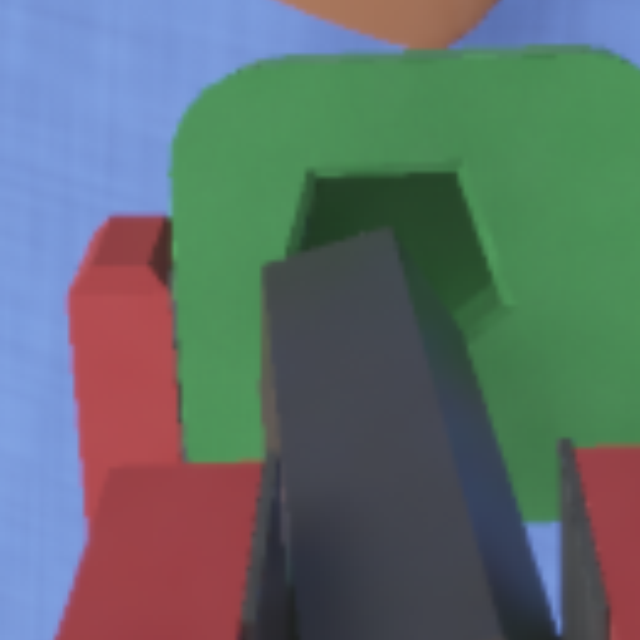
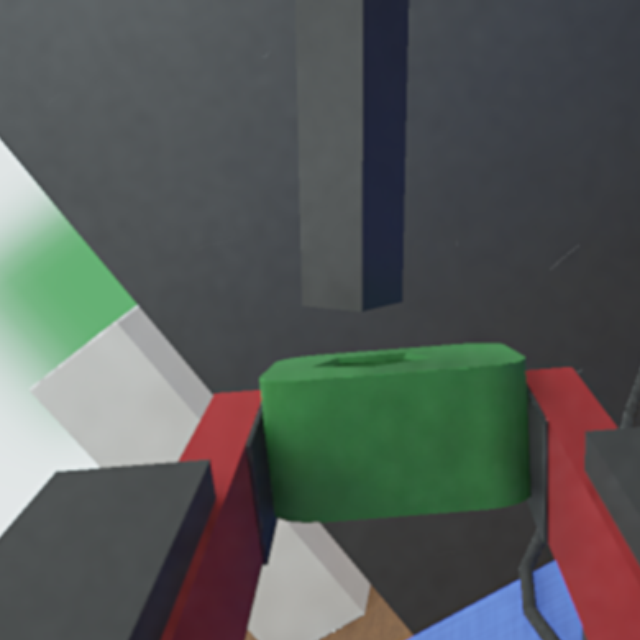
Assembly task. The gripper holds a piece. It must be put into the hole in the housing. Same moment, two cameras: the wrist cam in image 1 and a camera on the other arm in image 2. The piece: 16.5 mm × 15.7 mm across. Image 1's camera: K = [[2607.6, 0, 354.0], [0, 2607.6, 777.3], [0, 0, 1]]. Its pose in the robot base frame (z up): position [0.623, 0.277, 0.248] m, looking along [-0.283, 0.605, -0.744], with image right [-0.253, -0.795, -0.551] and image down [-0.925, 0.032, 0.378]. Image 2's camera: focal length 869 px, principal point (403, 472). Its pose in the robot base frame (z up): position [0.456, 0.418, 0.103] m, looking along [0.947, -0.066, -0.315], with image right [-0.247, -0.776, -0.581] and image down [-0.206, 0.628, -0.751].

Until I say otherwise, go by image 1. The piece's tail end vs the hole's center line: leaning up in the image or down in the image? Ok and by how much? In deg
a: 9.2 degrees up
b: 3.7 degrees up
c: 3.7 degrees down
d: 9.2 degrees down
d
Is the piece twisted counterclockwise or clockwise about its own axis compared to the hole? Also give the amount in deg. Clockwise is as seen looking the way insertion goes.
counterclockwise, 13.6 degrees
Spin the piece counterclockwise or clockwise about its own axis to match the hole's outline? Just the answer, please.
clockwise
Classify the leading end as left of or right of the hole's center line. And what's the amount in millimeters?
left, 2.7 mm
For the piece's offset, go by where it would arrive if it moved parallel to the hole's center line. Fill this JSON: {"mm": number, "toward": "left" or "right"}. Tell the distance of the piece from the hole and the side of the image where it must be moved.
{"mm": 2.7, "toward": "right"}
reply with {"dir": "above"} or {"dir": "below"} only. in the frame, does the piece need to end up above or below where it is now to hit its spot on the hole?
{"dir": "above"}
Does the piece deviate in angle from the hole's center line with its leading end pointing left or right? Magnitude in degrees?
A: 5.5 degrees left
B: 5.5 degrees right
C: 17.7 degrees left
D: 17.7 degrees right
A
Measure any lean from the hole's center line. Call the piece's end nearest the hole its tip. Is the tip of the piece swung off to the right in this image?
No.
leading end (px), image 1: (351, 330)
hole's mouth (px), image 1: (390, 272)
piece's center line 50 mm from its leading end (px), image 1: (399, 578)
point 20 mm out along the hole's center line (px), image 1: (383, 304)
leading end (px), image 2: (349, 300)
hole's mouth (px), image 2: (371, 360)
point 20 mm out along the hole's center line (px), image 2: (361, 238)
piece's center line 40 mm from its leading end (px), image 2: (348, 25)
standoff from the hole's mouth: 10.2 mm
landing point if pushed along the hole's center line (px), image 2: (354, 363)
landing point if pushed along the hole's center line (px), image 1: (356, 313)
